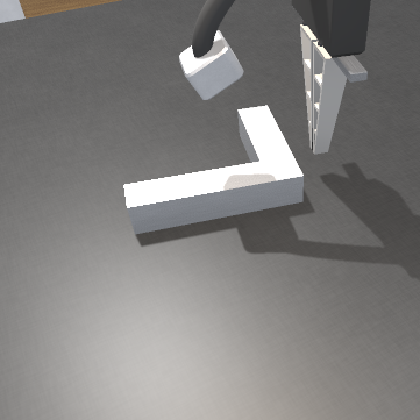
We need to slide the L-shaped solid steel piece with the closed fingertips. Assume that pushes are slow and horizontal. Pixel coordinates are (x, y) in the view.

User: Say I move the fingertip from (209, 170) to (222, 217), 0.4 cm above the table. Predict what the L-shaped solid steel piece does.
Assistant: It slides, and turns counterclockwise by about 20° (seen from above).

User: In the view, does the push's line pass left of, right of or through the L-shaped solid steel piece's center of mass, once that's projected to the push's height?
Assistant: Left of it

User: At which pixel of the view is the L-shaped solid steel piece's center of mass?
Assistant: (235, 174)

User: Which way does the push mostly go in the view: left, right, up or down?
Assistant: down
